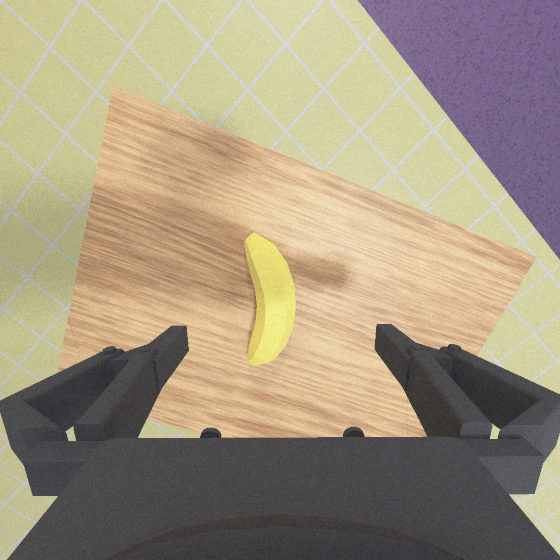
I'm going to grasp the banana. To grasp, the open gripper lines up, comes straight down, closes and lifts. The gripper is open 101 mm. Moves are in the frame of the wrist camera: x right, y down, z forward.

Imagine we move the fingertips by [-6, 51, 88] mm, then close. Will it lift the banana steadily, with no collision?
No

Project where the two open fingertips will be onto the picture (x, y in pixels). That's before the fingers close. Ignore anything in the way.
[217, 373] and [331, 372]

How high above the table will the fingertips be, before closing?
14 mm

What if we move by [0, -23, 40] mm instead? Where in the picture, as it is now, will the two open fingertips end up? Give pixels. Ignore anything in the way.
[208, 292] and [353, 291]

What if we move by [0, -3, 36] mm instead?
[207, 321] and [355, 320]

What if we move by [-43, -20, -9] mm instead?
[97, 303] and [297, 302]

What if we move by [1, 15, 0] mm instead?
[189, 365] and [376, 364]
